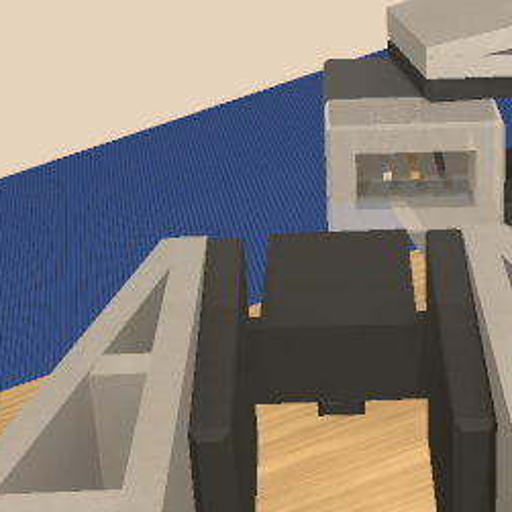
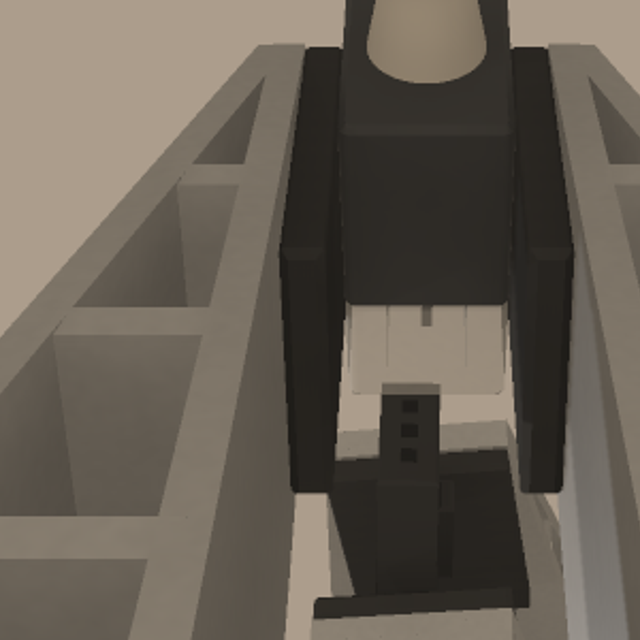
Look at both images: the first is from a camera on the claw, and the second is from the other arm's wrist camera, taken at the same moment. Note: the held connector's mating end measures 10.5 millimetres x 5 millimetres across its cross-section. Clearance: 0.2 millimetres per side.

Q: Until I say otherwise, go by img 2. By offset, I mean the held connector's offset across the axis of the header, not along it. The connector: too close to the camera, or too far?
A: Too far
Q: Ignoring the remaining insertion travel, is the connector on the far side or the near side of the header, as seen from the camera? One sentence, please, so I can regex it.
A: It is on the far side.
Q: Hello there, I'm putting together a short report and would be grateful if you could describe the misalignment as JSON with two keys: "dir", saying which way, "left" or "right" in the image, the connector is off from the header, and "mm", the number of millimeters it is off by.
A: {"dir": "left", "mm": 1}
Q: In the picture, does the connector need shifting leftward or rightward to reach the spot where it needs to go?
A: It needs shifting rightward.
